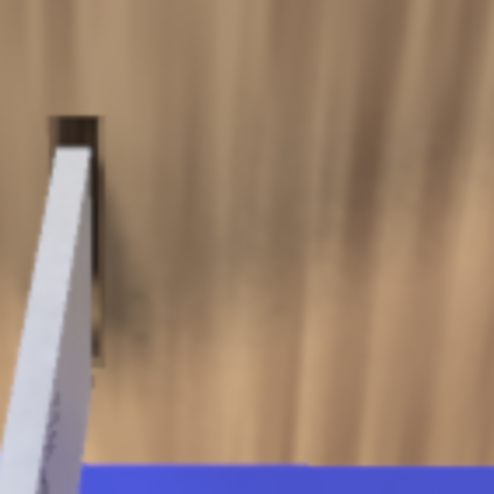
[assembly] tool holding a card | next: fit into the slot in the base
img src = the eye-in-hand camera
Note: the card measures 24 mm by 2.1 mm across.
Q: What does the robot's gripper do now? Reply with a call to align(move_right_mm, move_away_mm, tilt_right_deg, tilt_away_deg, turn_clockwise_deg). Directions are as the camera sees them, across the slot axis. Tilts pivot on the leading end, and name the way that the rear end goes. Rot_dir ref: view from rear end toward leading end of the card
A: align(-0.1, -0.1, 0, 0, 0)
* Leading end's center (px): (75, 271)
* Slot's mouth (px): (78, 249)
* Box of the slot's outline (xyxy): [55, 121, 98, 364]
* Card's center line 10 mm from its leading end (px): (51, 430)
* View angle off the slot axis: 55°
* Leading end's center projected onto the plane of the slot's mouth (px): (79, 250)
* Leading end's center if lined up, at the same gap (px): (74, 270)
